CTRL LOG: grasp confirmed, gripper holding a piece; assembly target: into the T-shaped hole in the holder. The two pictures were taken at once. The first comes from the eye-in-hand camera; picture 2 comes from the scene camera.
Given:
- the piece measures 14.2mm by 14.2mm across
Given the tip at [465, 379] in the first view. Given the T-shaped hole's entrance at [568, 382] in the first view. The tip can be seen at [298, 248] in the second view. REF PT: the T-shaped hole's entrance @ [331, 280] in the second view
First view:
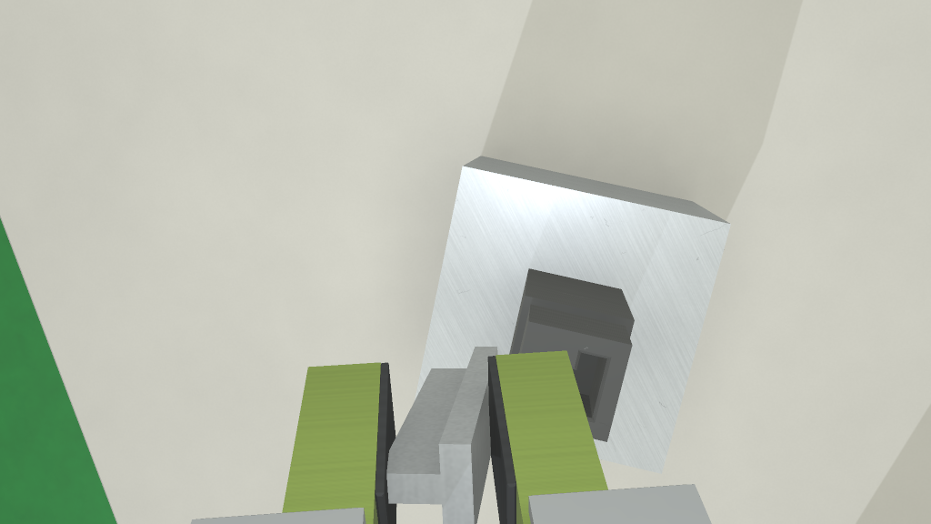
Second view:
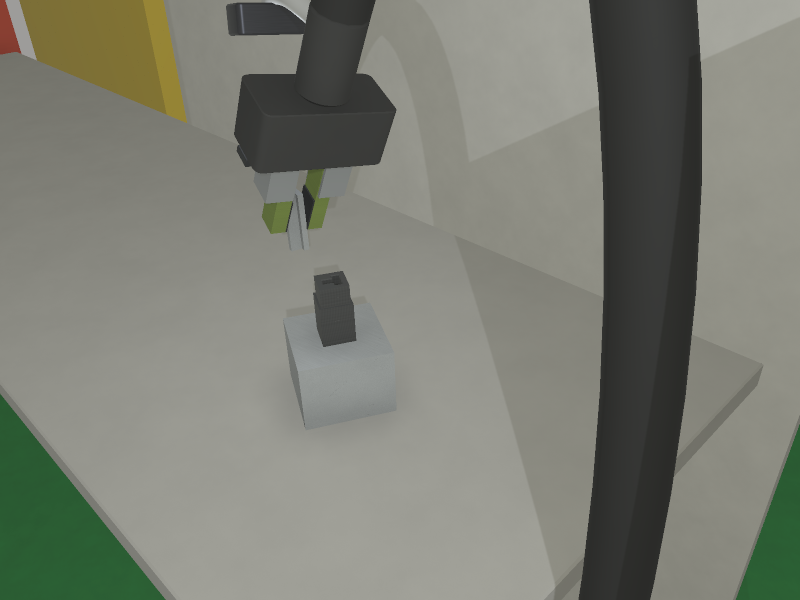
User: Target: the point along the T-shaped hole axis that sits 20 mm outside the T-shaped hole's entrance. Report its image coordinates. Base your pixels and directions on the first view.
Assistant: [570, 411]
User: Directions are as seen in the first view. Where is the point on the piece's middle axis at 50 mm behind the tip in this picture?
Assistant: [425, 488]
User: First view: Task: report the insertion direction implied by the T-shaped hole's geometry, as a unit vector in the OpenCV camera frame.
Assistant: [0.11, -0.18, 0.98]
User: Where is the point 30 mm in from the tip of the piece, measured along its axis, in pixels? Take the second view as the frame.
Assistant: [294, 215]
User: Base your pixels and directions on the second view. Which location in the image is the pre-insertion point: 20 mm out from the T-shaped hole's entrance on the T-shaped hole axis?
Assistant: [329, 260]
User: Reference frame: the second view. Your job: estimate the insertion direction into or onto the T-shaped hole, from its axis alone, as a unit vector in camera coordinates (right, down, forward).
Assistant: [0.03, 0.84, 0.54]
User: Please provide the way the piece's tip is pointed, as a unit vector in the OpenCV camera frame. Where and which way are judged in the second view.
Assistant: [0.04, 0.84, 0.54]
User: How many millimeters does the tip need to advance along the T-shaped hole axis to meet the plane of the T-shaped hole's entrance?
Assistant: 33 mm
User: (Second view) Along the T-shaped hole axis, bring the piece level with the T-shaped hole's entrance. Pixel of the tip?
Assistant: [302, 281]
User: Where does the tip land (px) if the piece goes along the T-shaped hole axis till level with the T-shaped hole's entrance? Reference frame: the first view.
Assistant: [479, 336]
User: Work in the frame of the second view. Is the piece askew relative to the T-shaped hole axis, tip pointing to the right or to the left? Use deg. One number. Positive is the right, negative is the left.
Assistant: 0.6
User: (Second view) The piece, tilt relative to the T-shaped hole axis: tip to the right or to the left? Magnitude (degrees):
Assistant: Right, 0.6°
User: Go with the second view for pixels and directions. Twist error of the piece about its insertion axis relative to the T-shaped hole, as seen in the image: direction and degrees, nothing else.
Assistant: counterclockwise 14.2°
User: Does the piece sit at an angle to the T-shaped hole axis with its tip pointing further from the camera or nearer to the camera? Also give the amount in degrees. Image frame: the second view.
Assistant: 0.0°
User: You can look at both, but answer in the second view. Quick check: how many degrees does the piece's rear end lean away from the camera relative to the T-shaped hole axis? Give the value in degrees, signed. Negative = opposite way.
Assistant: 0.0
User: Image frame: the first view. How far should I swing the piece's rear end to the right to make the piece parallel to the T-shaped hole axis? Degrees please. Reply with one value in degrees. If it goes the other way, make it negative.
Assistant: 0.6
